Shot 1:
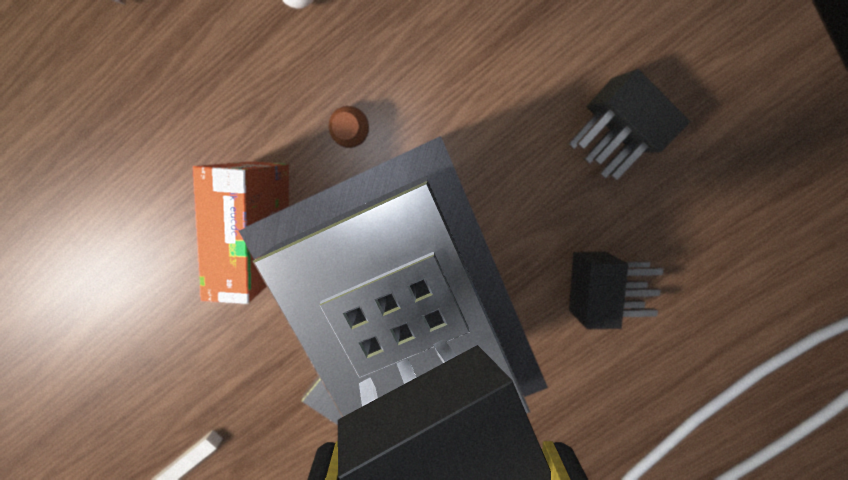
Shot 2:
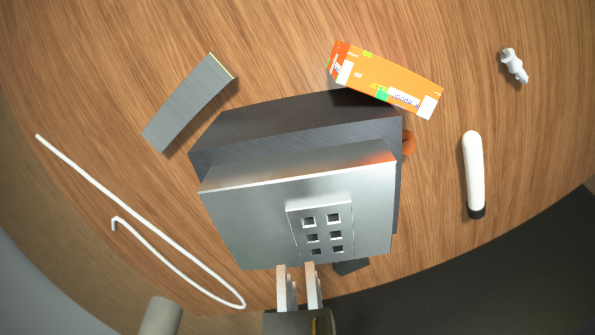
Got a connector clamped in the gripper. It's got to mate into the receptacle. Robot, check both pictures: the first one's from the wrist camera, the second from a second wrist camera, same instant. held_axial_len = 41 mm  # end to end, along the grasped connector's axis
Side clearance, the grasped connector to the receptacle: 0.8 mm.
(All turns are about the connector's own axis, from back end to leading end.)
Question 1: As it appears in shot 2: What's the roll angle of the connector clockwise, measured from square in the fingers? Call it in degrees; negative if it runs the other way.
-24.2
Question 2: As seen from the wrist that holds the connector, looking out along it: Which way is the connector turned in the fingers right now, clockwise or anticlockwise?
Anticlockwise
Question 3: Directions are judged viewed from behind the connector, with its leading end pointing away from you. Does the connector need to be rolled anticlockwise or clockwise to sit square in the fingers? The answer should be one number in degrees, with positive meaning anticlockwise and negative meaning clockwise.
-24.2
